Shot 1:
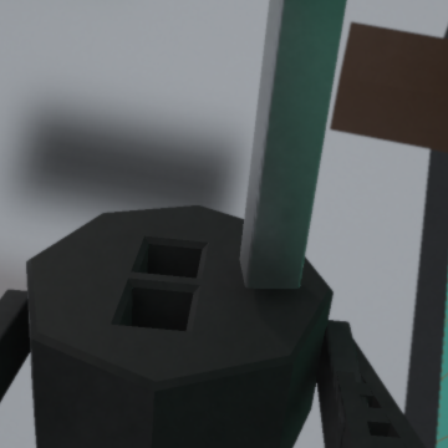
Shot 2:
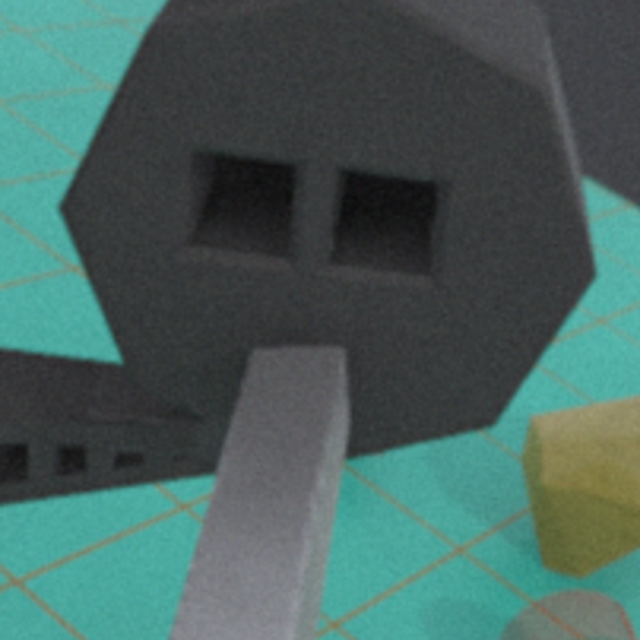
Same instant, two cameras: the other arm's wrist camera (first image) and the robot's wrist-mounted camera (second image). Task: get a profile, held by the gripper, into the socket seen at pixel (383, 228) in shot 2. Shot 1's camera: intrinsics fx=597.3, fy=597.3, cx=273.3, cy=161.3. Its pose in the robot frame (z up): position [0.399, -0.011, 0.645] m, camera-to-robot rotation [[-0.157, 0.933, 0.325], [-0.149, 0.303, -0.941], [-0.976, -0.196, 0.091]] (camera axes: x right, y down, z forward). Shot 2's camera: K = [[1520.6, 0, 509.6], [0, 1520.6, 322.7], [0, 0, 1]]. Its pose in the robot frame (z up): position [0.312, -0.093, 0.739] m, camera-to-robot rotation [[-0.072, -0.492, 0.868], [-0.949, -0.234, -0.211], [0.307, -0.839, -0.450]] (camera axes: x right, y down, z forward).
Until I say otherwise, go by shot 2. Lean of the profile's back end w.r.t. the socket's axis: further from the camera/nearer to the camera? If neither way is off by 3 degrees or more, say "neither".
neither

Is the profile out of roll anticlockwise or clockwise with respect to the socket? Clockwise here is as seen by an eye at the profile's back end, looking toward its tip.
anticlockwise

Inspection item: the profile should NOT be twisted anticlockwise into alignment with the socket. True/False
True

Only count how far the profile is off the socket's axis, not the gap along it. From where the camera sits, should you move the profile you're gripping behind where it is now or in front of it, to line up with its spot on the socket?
In front

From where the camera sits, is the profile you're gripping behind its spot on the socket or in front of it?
Behind

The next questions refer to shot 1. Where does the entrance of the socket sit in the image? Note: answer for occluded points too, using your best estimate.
x=171, y=256

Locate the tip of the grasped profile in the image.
x=269, y=272

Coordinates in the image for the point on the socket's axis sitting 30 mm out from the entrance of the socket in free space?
x=180, y=110

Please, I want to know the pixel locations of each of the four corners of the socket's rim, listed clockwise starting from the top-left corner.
x=148, y=239, x=202, y=244, x=196, y=274, x=137, y=269

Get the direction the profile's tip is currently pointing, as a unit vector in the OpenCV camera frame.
[-0.12, 0.91, 0.39]

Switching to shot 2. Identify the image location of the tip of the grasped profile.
x=301, y=388

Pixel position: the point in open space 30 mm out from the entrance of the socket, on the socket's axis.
x=363, y=363

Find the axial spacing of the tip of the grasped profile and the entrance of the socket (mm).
3.0

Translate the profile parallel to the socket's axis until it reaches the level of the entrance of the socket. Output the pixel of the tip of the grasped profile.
x=303, y=374

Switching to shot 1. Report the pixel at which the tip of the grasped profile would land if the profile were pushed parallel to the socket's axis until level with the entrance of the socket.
x=267, y=285

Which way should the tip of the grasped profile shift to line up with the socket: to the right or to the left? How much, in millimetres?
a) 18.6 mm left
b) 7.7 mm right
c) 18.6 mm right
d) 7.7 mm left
a
